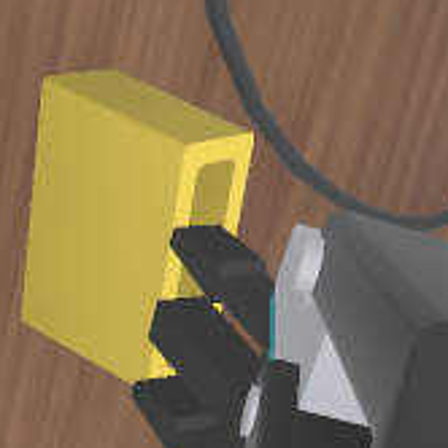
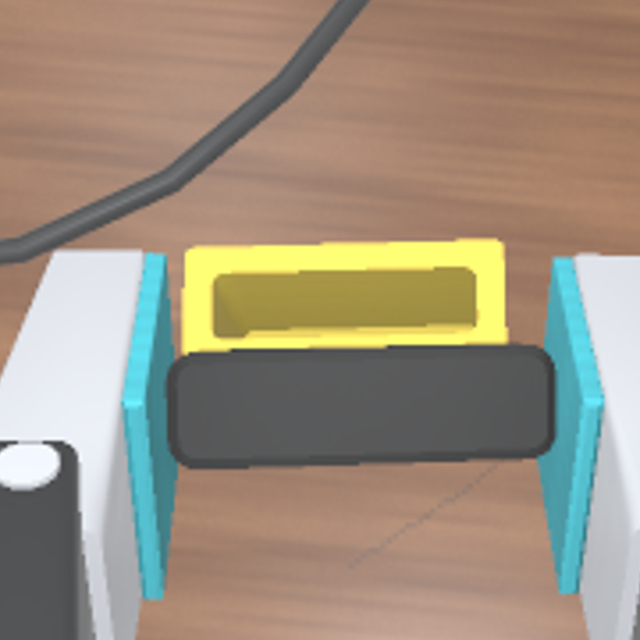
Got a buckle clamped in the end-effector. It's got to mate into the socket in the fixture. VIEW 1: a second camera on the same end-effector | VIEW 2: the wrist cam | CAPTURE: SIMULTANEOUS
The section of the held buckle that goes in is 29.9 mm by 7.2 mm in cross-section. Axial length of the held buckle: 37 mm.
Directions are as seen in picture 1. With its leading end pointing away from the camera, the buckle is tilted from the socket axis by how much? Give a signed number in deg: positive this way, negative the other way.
+11.9
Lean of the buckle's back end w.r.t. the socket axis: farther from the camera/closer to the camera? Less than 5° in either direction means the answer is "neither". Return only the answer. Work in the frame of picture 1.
closer
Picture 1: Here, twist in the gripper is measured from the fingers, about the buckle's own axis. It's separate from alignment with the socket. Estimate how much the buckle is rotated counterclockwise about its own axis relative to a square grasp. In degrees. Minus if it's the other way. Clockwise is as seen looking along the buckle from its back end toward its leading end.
+1.5
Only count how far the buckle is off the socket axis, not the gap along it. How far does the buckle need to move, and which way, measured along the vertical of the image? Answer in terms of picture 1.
7.2 mm toward the top
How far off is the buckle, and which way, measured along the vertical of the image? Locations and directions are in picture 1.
7.2 mm toward the bottom
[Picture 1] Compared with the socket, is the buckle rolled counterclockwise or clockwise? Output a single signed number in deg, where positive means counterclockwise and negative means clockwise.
+0.9
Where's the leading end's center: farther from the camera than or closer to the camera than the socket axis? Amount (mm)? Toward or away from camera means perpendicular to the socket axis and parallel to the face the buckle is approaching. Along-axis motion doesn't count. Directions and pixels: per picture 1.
closer, 10.0 mm
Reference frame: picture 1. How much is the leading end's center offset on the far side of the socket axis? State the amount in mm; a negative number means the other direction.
-10.0
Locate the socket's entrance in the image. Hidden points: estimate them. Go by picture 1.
[199, 267]
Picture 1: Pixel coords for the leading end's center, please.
[174, 314]
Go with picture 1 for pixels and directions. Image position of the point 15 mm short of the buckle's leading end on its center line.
[235, 384]
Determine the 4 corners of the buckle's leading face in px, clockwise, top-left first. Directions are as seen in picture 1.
[173, 226], [222, 224], [175, 391], [129, 398]
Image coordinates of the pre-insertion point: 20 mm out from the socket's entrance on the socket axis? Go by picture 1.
[314, 327]
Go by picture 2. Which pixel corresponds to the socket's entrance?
[344, 302]
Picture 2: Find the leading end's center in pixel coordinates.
[349, 390]
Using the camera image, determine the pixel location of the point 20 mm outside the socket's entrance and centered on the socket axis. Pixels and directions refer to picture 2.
[324, 240]
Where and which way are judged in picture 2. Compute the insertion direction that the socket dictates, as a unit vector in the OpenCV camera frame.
[0.01, 0.24, 0.97]
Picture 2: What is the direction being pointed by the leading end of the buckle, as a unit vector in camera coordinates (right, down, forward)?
[-0.13, -0.06, 0.99]
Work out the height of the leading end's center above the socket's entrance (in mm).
6.3 mm
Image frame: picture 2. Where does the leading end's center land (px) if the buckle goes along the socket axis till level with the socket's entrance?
[355, 404]
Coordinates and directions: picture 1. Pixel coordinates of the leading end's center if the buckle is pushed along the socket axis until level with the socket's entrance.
[137, 294]
